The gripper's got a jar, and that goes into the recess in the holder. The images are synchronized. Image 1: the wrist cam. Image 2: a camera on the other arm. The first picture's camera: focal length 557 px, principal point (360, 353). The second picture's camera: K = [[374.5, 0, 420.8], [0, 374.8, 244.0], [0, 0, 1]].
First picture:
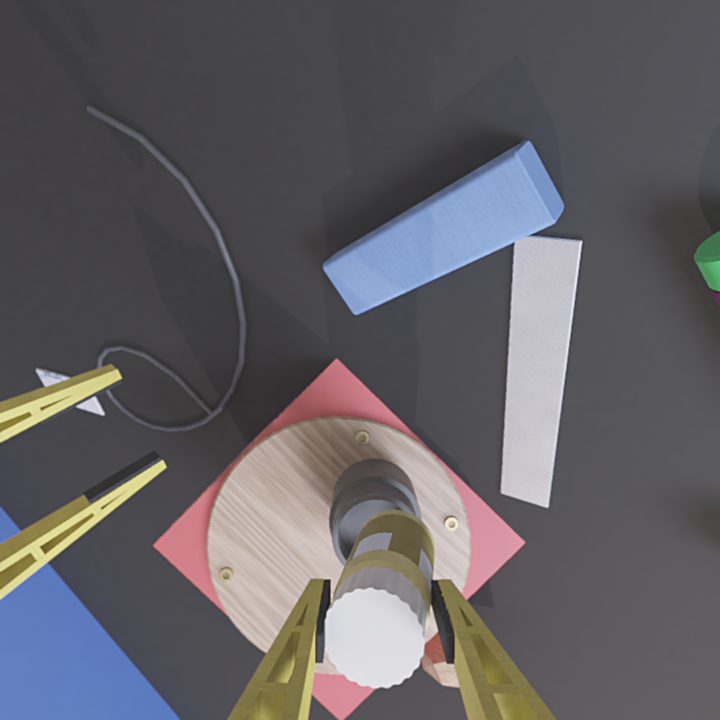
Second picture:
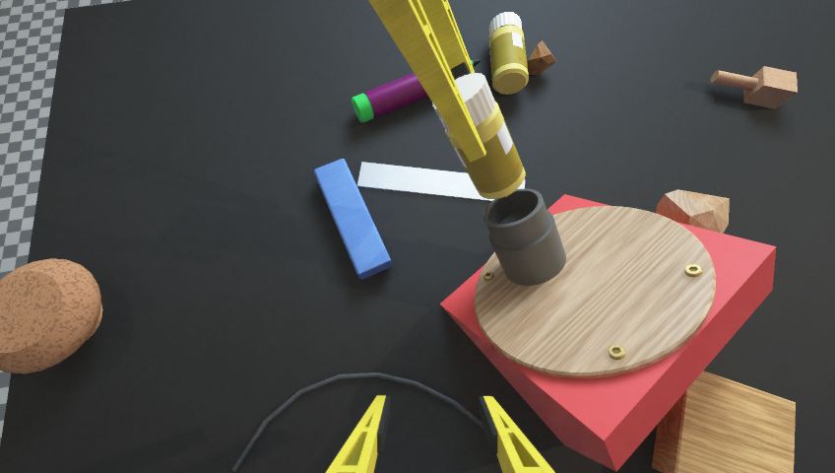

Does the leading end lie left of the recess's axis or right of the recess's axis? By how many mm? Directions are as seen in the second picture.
0.3 mm left

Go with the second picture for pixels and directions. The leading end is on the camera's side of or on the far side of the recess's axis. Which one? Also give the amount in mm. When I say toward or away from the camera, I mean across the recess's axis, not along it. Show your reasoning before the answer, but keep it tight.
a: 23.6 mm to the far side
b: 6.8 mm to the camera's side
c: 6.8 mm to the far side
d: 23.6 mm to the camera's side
The second picture: leading end at (501, 183), recess at (511, 206)
The first picture: leading end at (396, 545), recess at (376, 537)
Let g be the gap along the axis, d the offset away from the second picture's camera, and s the offset to the right in the second picture
s ≈ -0.3 mm
In the second picture it looks 13.0 mm out along the axis: 0.84 g + 0.55 d = 13.0
In the first picture it looks 6.6 mm across the axis (right is positive): 0.98 d + 0.18 s = 6.6
Solving: g = 11.0 mm, d = 6.8 mm
Final answer: c

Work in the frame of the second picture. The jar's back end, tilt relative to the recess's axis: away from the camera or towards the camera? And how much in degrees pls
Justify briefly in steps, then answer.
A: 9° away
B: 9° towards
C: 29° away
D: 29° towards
If it were straight, the jar would be seen about 61° from end-on
It's seen about 52° from end-on
Its back end leans 61 - 52 = 9° towards the camera, so its leading end points away from the camera
Final answer: B

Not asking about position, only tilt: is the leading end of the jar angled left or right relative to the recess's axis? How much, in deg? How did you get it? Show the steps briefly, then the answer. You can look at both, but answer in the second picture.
Leading end at (501, 183)
20 mm back along its center line: (487, 154)
If it were straight, that would be at (488, 150)
The difference has a component of 1.9 px left
At about 2.13 px/mm, that's 1.9 / 2.13 = 0.9 mm
Its back end leans asin(0.9 / 20) = 3° that way, so its leading end points right
Final answer: 3° right
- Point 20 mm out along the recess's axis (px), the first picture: (377, 562)
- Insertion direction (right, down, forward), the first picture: [0.00, -0.07, 1.00]
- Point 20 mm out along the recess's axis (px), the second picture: (499, 175)
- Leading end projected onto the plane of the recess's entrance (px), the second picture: (508, 200)
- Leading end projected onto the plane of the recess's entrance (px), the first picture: (394, 532)
